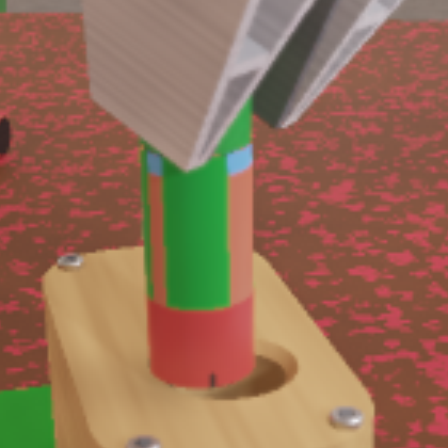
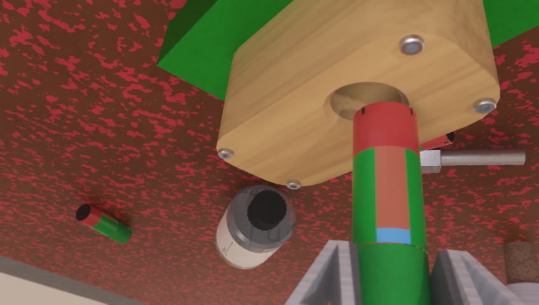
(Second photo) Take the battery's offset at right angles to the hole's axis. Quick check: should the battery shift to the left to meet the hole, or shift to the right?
It should shift to the left.

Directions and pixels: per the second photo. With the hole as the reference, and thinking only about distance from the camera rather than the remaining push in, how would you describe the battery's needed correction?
Closer to the camera

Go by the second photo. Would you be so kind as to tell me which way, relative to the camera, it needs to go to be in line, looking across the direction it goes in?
Toward the camera

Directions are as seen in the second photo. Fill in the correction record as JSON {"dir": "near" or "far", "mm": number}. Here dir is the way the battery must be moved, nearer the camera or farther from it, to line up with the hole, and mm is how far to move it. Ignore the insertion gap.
{"dir": "near", "mm": 2.0}
